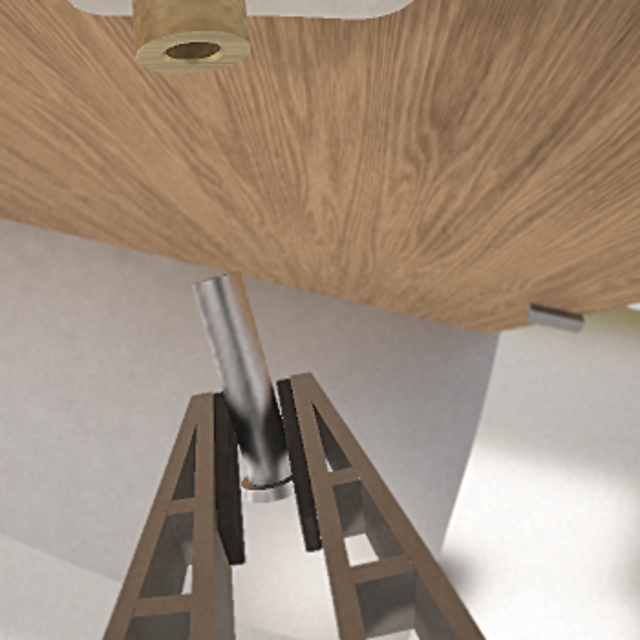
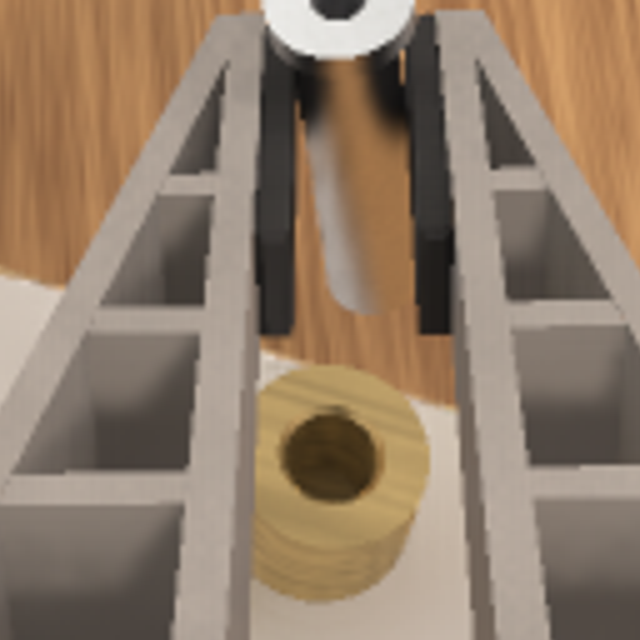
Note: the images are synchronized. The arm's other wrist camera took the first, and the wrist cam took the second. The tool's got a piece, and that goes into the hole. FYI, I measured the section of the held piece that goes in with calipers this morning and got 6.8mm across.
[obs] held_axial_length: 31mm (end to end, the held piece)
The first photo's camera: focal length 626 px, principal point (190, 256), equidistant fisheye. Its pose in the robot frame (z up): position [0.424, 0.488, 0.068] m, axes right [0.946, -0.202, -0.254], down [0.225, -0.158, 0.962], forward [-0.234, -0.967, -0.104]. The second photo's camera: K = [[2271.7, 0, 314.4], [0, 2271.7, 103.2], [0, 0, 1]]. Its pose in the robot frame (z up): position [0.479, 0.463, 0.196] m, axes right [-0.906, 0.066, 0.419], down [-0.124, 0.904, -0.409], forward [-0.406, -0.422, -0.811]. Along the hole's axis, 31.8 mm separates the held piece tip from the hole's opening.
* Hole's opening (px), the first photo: (193, 54)
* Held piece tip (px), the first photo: (215, 277)
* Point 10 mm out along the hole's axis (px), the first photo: (199, 120)
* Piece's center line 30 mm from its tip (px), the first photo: (273, 480)
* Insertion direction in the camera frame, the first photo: [-0.08, -1.00, 0.05]
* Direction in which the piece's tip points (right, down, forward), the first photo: [-0.28, -0.96, 0.00]
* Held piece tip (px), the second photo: (374, 274)
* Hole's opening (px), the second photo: (332, 454)
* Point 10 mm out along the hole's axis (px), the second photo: (345, 402)
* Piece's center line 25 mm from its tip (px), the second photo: (346, 61)
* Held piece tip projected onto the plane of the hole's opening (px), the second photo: (327, 455)
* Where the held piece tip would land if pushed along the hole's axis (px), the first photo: (196, 53)
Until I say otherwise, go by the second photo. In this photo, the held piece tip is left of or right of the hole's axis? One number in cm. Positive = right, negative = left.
-0.04
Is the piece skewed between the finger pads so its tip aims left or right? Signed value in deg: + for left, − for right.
-3.9
